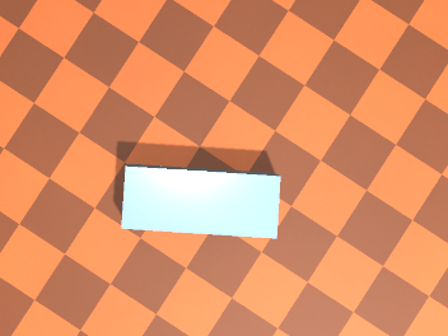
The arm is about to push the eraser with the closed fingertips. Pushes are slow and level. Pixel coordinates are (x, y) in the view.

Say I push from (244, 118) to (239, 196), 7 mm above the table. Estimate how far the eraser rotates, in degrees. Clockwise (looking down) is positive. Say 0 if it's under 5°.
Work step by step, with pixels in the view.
In the view, it goes mostly down.
The center of mass is at (200, 199).
The push's line passes right of the center of mass.
Pushing down, right of the center of mass, turns it clockwise.
Answer: 24
